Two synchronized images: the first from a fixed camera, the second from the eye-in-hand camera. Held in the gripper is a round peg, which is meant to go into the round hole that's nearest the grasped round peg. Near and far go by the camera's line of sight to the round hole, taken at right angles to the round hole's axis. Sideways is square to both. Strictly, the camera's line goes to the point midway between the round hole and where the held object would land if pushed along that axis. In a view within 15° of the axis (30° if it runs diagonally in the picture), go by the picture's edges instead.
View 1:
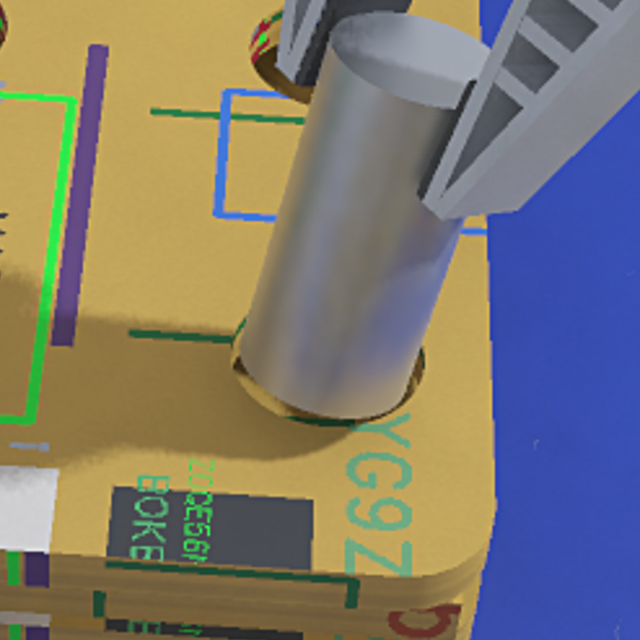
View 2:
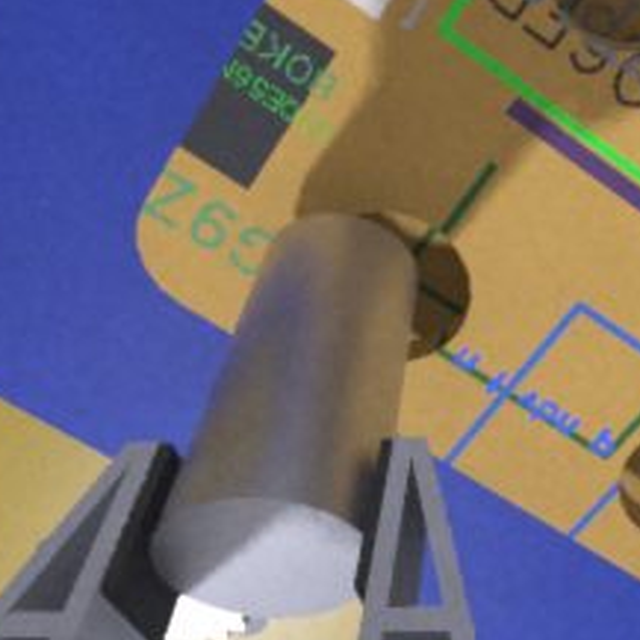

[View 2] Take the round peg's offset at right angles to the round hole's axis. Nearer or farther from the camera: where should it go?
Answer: farther
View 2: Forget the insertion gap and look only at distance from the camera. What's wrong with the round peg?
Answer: Too close to the camera.
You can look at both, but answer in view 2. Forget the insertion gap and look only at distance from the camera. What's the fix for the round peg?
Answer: Move it away from the camera.
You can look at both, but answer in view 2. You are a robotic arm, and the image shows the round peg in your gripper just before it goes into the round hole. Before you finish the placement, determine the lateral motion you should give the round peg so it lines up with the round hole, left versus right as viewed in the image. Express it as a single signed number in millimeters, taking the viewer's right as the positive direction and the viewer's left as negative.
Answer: +7 mm
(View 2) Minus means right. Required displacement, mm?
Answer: -7 mm
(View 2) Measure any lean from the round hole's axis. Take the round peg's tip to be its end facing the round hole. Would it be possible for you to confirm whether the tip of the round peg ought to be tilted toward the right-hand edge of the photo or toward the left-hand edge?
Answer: It ought to be tilted toward the right-hand edge.
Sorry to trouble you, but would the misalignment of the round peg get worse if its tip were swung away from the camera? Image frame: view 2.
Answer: No
